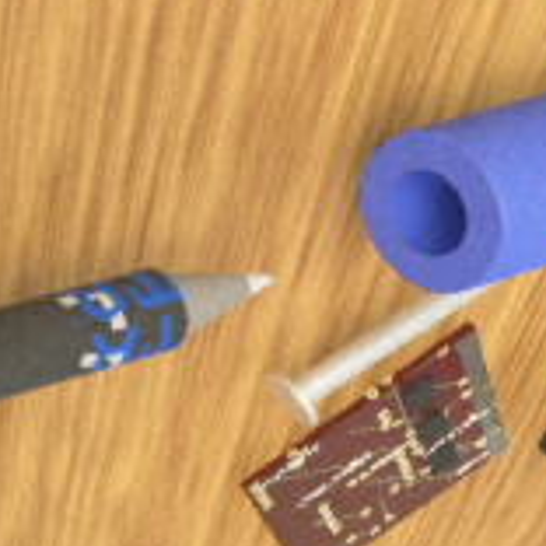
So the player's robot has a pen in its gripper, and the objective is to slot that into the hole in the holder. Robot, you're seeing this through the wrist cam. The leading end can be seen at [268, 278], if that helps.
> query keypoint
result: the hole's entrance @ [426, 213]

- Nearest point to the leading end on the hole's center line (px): [315, 245]
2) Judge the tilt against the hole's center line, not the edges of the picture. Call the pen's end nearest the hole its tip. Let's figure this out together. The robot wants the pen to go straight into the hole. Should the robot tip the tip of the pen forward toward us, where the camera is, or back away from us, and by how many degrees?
Forward toward us, 2 degrees.
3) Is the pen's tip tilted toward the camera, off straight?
No.
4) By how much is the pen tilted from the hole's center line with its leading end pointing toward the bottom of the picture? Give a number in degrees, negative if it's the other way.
1
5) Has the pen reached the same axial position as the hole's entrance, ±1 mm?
No
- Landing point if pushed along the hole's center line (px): [374, 247]
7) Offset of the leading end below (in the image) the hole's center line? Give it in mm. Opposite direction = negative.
2.3
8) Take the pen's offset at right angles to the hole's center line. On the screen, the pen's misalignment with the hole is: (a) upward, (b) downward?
(b) downward
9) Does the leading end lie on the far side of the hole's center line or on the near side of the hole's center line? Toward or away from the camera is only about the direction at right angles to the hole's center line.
Far side
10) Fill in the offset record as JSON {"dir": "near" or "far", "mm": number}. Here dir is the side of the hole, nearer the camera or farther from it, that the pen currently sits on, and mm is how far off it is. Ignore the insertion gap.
{"dir": "far", "mm": 9.8}
